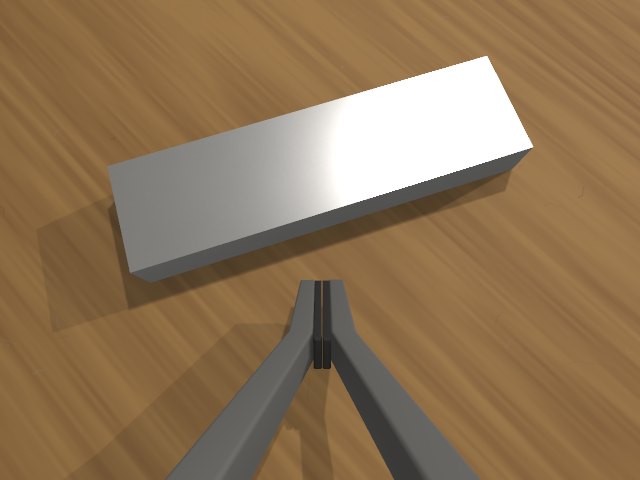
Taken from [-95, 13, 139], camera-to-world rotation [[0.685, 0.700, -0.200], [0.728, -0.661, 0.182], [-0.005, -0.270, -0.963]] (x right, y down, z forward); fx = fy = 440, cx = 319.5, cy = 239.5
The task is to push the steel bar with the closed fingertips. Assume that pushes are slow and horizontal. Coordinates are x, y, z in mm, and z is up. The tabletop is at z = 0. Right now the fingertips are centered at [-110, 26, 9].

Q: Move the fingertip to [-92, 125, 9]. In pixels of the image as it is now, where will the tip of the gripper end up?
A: [574, 129]

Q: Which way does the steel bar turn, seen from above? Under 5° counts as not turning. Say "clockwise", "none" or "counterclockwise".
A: none

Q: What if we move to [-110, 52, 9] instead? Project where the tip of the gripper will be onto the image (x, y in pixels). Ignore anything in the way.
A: [381, 237]
